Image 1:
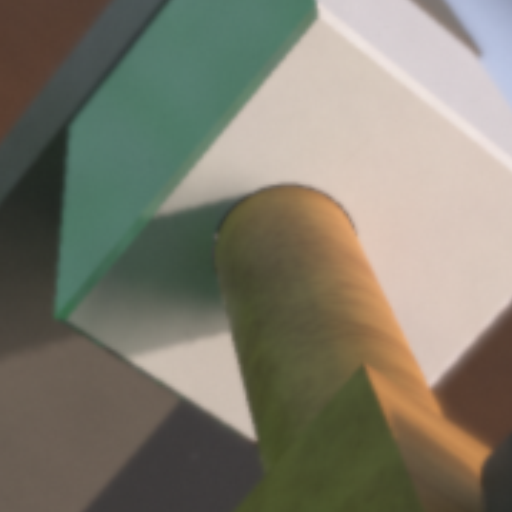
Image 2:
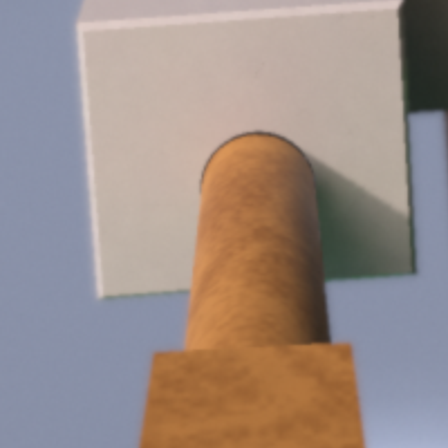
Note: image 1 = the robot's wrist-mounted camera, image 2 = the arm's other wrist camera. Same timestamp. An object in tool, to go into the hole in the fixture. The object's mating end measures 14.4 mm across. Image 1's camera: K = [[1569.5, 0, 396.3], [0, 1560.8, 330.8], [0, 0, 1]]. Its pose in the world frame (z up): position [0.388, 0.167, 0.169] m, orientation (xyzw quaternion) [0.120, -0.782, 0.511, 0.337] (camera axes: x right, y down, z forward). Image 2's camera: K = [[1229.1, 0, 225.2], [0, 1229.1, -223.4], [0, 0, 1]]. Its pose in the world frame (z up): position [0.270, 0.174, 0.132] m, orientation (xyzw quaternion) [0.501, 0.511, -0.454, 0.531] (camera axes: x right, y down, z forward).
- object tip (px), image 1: (285,254)
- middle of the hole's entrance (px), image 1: (285,251)
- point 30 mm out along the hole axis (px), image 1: (319,395)
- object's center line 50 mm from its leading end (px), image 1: (375,504)
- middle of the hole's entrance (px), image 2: (257,187)
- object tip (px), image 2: (258,189)
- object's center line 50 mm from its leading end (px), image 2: (258,434)
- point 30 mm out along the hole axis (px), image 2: (274,308)
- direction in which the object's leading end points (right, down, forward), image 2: [0.03, -0.09, 1.00]
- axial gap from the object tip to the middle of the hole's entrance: 1 mm
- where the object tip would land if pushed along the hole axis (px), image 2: (258,187)
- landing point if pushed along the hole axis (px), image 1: (285,252)

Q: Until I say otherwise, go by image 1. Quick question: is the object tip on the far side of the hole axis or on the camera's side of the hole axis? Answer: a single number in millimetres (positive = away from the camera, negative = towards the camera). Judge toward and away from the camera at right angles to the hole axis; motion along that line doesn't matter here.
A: 0

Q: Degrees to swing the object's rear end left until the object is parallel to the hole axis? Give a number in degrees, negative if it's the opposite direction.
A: 3

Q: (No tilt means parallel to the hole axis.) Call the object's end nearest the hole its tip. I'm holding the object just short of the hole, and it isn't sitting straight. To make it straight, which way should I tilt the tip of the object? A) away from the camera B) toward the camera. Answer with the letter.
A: B

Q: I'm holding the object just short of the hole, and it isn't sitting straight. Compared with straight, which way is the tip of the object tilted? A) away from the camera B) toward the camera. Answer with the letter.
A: A

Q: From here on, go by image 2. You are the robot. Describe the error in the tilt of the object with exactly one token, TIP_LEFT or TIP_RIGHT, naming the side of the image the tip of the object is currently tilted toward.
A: TIP_RIGHT
